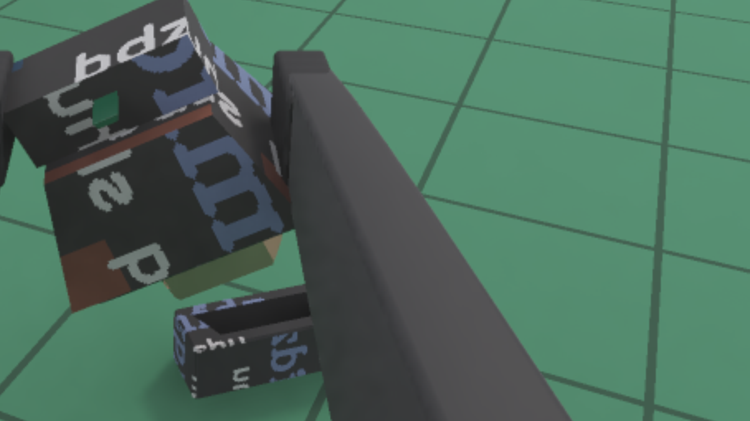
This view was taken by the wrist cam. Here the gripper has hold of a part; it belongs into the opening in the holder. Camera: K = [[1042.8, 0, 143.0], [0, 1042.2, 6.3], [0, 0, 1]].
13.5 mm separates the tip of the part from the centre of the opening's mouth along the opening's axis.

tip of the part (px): (224, 272)
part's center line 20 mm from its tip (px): (172, 184)
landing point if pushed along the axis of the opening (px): (222, 339)

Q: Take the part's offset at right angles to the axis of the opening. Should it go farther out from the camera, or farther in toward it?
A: Farther out from the camera, 7.8 mm.

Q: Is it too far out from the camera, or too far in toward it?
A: Too far in toward the camera, 7.8 mm.

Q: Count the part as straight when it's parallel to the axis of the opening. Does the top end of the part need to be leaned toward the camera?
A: No

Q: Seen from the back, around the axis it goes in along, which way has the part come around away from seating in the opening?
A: Clockwise

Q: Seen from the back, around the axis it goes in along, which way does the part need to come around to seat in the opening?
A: Counterclockwise

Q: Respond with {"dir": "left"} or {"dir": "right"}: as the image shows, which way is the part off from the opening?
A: {"dir": "left"}
